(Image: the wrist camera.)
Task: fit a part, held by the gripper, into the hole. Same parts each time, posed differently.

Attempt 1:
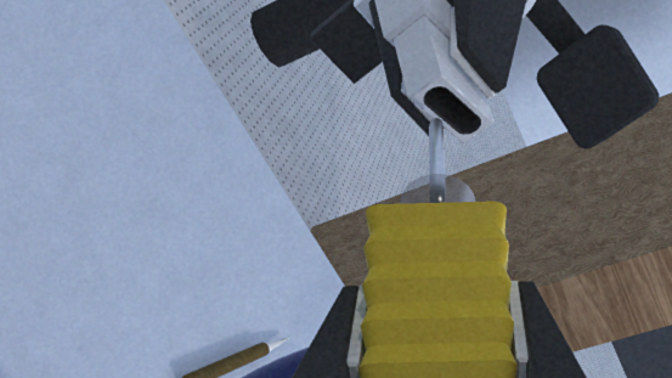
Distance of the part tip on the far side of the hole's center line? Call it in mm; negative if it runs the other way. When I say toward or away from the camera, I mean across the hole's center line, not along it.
3.7
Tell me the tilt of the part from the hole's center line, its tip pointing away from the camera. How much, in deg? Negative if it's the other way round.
-2
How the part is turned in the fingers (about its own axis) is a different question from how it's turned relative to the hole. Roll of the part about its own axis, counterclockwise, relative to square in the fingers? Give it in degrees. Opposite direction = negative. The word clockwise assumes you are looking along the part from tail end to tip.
0
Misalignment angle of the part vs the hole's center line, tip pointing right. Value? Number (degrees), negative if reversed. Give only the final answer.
11
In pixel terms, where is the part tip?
(437, 137)
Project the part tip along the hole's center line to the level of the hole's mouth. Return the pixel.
(434, 129)
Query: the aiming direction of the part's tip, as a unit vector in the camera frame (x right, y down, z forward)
[-0.02, -0.87, 0.50]

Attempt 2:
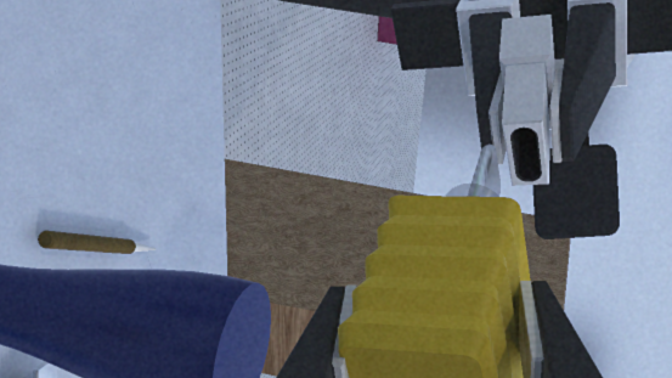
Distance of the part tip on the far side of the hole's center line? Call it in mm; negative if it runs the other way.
1.3
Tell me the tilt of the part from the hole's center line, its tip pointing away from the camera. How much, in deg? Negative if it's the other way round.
6
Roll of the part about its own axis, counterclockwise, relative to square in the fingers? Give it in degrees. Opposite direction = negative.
8
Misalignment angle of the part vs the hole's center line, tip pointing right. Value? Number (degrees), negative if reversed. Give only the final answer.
7
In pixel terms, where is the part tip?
(492, 165)
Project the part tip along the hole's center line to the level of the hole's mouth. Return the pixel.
(493, 158)
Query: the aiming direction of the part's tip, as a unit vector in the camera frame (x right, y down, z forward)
[0.21, -0.74, 0.64]

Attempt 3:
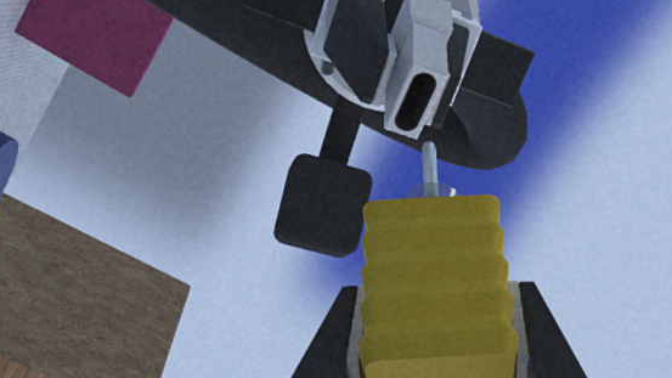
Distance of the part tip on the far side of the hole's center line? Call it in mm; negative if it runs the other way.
2.9
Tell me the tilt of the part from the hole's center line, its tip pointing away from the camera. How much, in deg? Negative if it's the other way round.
-3
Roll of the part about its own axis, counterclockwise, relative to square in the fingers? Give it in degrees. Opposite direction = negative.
0
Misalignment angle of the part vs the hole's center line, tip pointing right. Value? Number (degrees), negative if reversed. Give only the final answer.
-1
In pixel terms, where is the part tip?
(429, 162)
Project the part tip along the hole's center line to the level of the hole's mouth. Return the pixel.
(428, 112)
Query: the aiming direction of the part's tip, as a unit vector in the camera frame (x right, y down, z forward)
[-0.06, -0.76, 0.65]

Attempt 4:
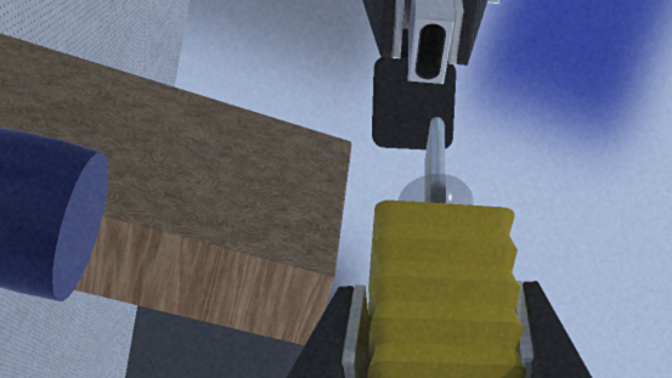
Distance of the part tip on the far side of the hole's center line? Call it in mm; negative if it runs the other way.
-0.5
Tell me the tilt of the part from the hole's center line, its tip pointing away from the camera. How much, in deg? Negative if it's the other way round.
0
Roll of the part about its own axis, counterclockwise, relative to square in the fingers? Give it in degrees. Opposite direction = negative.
-9
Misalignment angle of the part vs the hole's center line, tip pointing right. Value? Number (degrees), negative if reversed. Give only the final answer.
0
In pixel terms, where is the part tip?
(434, 136)
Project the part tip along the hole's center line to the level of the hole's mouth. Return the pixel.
(433, 51)
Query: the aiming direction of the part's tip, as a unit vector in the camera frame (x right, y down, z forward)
[-0.02, -0.87, 0.49]

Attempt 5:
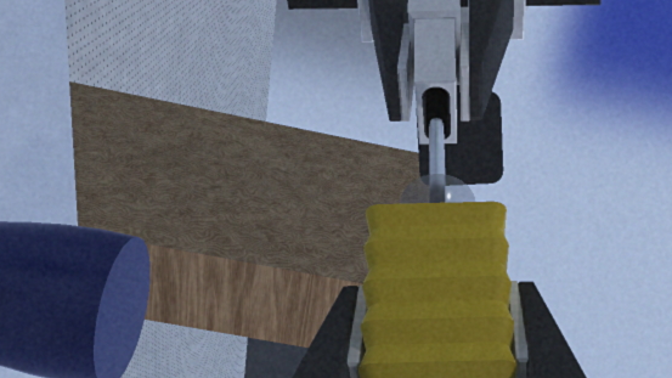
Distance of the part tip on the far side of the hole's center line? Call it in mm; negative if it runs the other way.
0.0
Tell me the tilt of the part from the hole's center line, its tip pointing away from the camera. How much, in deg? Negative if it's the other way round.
0
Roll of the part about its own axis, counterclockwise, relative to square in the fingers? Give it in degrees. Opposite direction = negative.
0
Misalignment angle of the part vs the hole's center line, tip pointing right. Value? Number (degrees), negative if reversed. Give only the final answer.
0
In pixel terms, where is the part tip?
(437, 137)
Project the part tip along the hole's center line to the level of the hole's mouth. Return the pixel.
(436, 115)
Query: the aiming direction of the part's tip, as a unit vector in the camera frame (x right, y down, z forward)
[-0.02, -0.87, 0.50]

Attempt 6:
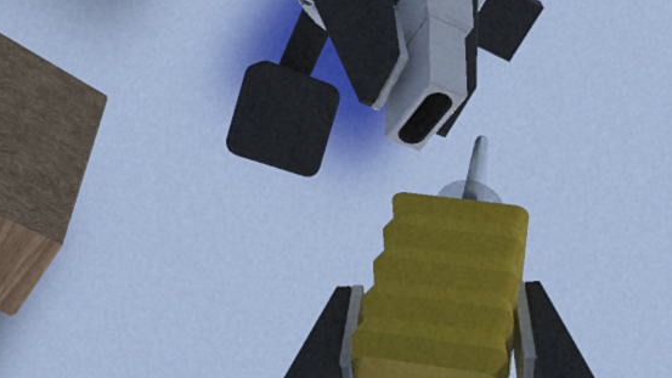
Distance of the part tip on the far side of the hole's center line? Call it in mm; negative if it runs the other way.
11.3
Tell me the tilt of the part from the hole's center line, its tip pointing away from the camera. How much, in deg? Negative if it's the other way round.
8
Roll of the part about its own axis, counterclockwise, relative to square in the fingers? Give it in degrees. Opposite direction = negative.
-1
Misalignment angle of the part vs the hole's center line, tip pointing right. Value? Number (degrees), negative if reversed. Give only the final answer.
11
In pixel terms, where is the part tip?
(482, 156)
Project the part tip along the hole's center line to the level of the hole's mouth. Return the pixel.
(481, 151)
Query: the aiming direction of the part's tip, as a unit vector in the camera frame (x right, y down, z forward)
[0.16, -0.78, 0.60]

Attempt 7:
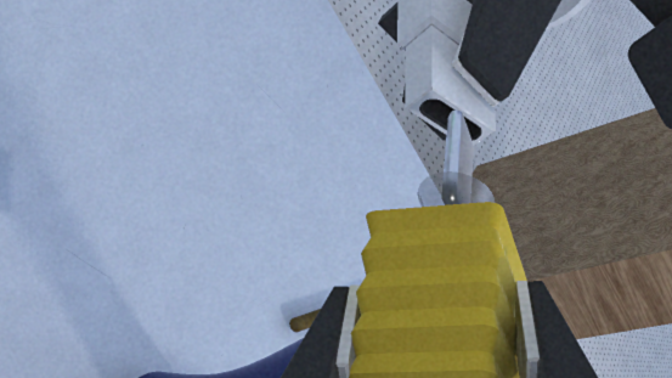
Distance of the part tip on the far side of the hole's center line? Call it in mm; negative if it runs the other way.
-5.0
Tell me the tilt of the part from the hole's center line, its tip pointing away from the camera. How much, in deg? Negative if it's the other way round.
-4
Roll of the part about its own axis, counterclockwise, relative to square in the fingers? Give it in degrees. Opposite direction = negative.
13
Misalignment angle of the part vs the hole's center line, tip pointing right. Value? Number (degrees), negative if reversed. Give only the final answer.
5
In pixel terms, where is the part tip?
(461, 128)
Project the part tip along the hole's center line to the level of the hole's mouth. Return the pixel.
(460, 105)
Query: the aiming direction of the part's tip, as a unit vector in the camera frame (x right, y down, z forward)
[0.06, -0.90, 0.44]

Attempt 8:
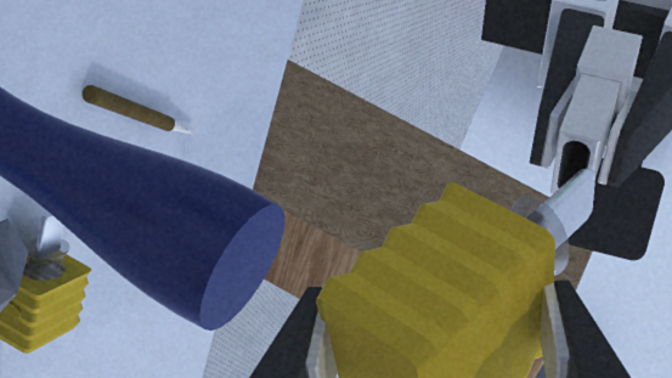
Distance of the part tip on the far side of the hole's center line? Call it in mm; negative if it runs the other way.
-0.6
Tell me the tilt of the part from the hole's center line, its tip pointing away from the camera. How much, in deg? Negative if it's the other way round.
2
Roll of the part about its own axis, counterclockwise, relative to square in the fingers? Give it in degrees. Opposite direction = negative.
4
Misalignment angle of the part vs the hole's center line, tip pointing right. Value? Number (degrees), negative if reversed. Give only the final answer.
21
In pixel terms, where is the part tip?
(588, 190)
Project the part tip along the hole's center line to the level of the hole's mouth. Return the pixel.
(594, 174)
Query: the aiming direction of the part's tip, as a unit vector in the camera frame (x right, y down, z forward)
[0.65, -0.59, 0.48]
